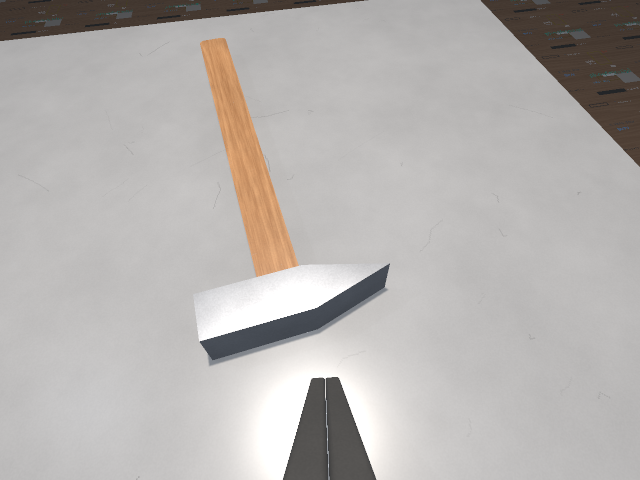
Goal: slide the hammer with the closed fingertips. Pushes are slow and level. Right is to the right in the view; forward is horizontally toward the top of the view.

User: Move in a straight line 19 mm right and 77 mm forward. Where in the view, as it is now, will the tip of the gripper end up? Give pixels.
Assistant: [361, 230]

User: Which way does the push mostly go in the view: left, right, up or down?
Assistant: up

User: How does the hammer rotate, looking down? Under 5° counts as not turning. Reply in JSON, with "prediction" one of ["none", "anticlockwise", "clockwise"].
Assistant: {"prediction": "anticlockwise"}

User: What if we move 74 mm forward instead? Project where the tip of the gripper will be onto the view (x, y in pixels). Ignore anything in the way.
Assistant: [324, 235]

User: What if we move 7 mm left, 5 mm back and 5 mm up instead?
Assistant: [306, 396]
